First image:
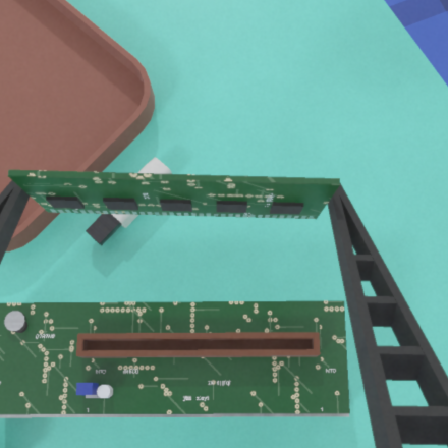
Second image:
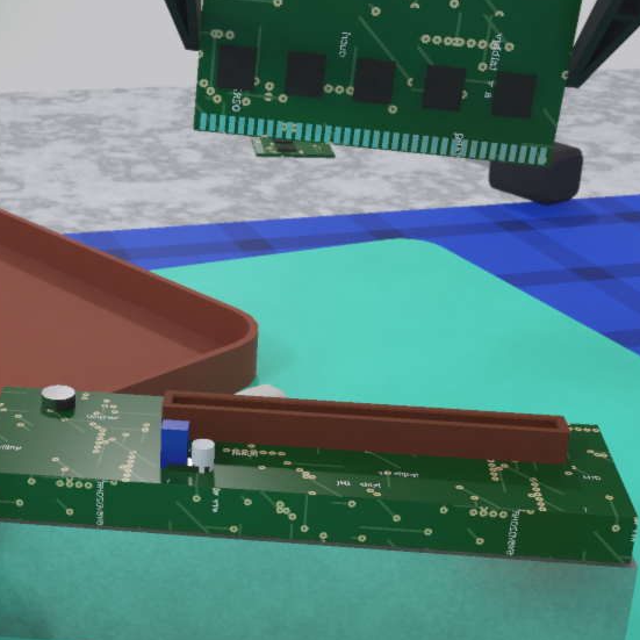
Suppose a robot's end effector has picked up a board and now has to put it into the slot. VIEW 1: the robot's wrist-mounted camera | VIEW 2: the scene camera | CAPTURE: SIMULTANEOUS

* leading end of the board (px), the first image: [183, 213]
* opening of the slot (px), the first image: [197, 344]
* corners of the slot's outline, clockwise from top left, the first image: [83, 339], [313, 338], [313, 349], [82, 350]
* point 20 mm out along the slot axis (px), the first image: [192, 338]
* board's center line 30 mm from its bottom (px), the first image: [176, 184]
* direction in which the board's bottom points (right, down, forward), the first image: [-0.03, 0.24, 0.97]
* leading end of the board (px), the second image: [369, 147]
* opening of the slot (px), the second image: [363, 411]
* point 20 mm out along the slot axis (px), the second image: [371, 318]
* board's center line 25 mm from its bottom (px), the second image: [385, 28]
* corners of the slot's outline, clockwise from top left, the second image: [174, 394], [555, 419], [559, 427], [172, 402]
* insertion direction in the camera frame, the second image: [-0.03, 0.93, 0.37]
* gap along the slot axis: 45.2 mm
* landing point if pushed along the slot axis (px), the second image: [352, 346]
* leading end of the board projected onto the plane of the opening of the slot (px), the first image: [195, 249]

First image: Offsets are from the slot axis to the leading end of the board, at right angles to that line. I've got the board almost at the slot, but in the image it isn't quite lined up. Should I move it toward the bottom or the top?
bottom

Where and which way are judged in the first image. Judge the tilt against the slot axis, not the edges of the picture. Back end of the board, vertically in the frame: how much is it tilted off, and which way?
3.1°, down

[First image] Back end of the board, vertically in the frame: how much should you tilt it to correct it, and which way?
3.1°, up

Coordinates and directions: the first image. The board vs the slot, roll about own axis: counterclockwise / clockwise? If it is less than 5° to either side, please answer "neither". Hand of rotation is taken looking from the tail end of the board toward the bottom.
neither

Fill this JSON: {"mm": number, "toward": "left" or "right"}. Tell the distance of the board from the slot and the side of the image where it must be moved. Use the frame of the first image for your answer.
{"mm": 1.3, "toward": "right"}

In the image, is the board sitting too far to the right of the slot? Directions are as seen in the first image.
No

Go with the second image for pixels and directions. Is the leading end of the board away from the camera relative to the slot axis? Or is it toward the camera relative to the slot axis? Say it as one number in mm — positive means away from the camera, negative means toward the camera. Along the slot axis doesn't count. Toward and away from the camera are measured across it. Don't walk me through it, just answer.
31.6
